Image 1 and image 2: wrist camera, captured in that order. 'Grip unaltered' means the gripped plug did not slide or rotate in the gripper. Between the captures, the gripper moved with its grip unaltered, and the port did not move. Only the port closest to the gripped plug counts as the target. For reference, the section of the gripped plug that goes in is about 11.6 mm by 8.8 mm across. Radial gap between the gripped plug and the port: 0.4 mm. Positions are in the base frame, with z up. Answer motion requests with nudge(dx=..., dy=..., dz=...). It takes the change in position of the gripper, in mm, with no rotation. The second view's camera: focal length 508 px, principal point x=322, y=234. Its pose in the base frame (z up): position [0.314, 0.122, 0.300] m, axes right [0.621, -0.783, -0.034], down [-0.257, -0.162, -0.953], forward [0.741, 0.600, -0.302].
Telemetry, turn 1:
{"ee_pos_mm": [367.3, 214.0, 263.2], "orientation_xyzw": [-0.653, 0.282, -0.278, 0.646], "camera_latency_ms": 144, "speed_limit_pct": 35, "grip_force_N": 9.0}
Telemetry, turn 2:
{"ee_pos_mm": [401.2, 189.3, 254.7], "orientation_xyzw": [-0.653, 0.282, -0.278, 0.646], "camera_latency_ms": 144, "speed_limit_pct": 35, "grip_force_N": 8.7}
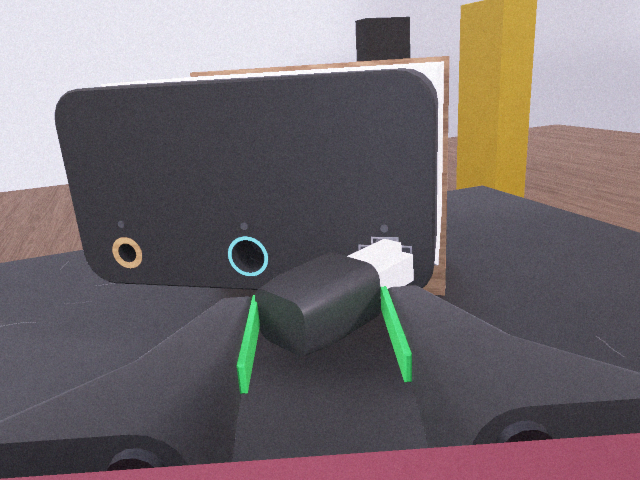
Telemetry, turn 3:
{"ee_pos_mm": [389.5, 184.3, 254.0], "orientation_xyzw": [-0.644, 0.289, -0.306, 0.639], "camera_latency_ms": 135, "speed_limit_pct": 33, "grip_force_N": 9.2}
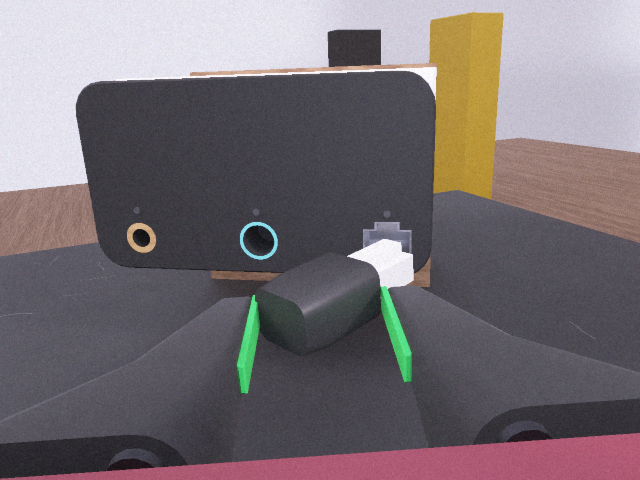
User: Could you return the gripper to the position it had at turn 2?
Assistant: nudge(dx=11.7, dy=5.0, dz=0.7)
